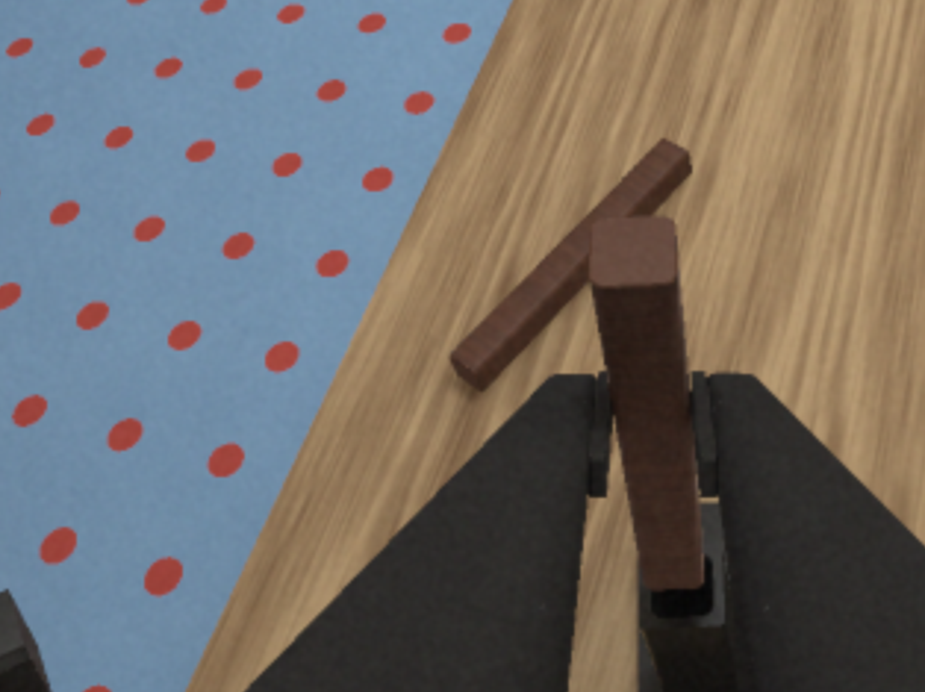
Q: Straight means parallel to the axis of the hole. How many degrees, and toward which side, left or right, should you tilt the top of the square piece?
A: 3 degrees, left
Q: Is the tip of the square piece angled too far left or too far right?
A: Too far left
